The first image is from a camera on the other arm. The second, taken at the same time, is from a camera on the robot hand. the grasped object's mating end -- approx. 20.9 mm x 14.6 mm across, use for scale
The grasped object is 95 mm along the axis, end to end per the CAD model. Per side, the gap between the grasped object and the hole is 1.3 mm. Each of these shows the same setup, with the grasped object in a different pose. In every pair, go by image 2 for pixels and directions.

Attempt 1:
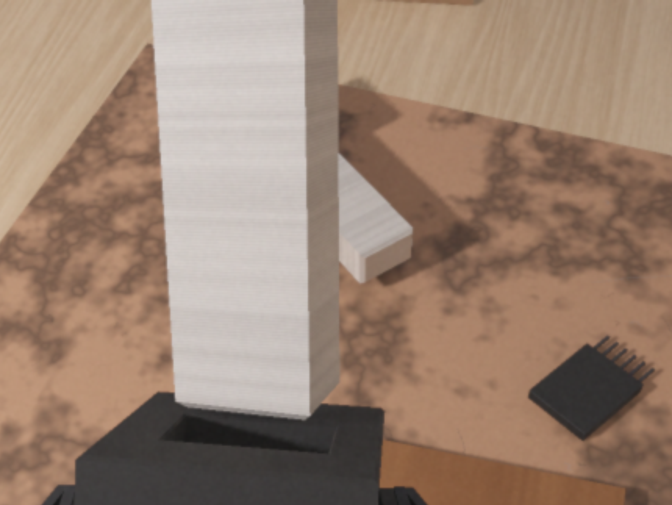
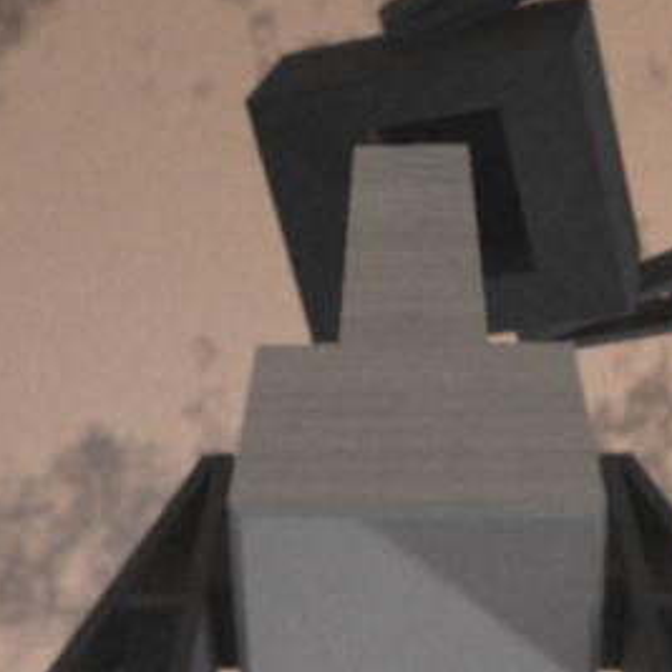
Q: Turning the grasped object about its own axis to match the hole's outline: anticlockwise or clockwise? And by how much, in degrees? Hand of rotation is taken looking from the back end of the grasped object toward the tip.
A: 13° anticlockwise
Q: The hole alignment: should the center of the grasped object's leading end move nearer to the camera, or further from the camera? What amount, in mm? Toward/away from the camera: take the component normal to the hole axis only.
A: 2.8 mm nearer
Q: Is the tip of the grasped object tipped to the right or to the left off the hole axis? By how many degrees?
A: 9° left
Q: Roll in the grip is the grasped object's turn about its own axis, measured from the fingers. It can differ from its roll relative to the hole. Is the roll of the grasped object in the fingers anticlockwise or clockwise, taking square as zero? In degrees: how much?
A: 0°
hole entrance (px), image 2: [453, 200]
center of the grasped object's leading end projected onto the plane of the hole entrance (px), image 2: [416, 206]

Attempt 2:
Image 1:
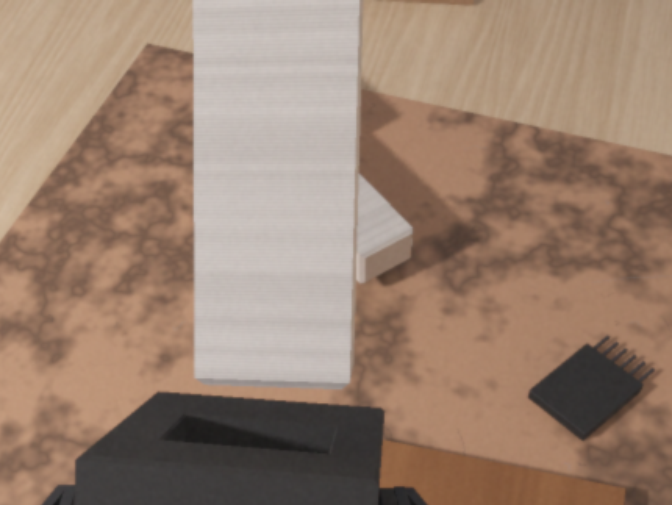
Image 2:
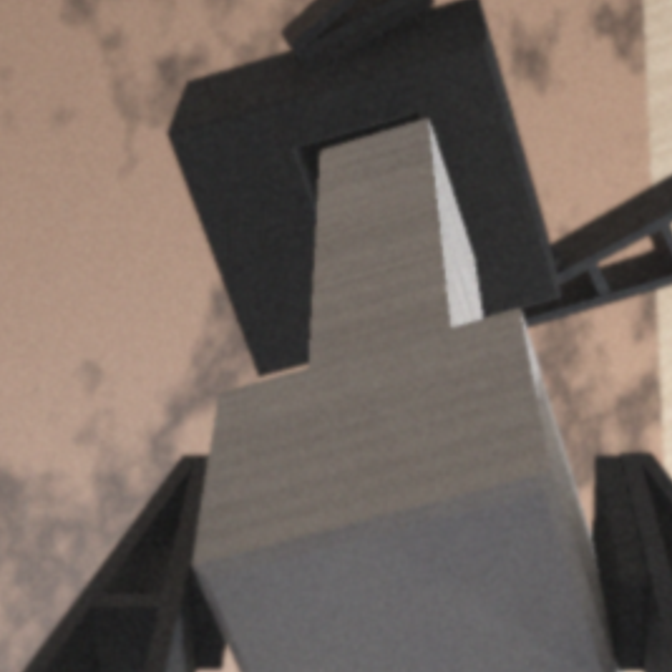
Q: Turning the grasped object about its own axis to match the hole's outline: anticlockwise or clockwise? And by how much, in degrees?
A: 0°
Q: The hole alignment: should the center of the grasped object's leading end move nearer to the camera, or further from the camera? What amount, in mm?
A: 4.6 mm further
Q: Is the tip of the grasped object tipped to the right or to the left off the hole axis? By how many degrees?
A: 1° left
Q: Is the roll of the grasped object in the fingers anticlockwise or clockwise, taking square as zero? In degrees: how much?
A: 16° anticlockwise
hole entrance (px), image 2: [380, 208]
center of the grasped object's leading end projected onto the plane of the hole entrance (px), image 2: [398, 177]

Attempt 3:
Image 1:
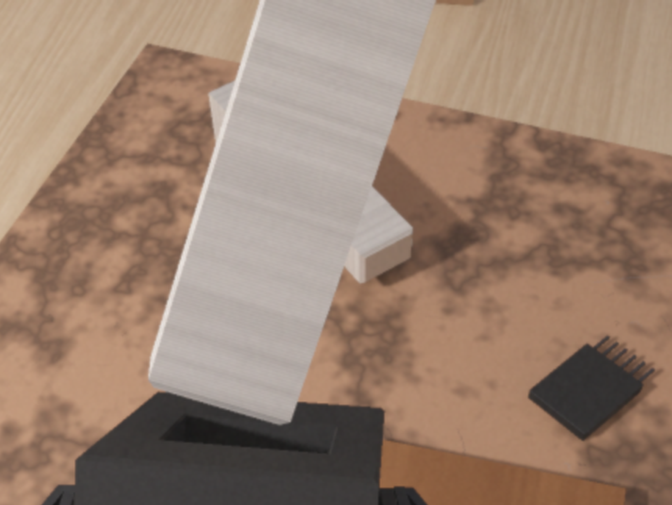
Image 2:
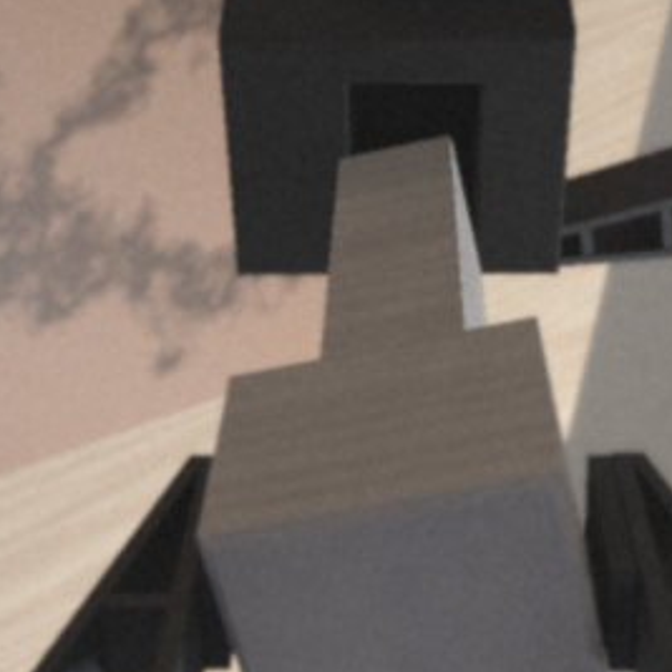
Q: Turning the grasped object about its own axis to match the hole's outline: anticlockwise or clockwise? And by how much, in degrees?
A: 13° clockwise
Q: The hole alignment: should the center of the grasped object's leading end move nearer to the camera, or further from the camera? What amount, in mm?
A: 5.7 mm nearer
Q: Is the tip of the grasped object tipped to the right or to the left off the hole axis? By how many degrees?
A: 0°
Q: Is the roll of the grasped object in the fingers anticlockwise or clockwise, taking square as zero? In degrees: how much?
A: 12° anticlockwise
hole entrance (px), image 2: [413, 159]
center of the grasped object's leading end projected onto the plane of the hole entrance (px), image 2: [411, 193]
